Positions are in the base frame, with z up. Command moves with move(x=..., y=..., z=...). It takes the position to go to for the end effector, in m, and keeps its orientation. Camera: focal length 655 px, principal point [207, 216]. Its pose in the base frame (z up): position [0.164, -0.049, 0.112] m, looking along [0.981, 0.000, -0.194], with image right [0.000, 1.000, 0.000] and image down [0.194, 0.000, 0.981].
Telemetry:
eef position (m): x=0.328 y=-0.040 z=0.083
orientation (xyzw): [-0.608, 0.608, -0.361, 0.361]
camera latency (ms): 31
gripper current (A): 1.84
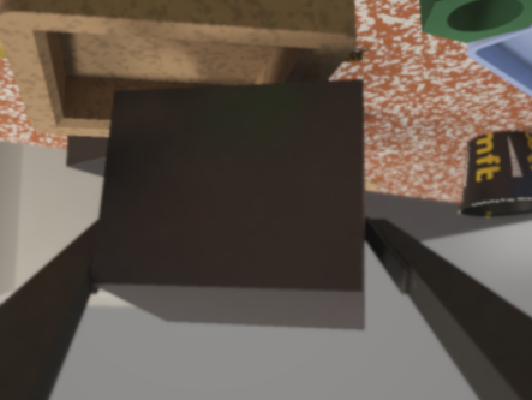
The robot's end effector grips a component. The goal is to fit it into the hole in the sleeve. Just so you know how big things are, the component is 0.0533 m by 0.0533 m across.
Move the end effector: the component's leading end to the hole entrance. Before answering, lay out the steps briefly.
Now at x=0.328 y=-0.040 z=0.083
Move by x=-0.004 y=-0.021 z=-0.010
x: 0.328 - 0.004 = 0.324
y: -0.040 - 0.021 = -0.061
z: 0.083 - 0.010 = 0.073
So: move(x=0.324, y=-0.061, z=0.073)

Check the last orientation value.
[-0.608, 0.608, -0.361, 0.361]

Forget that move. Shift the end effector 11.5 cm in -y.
move(x=0.328, y=-0.155, z=0.083)
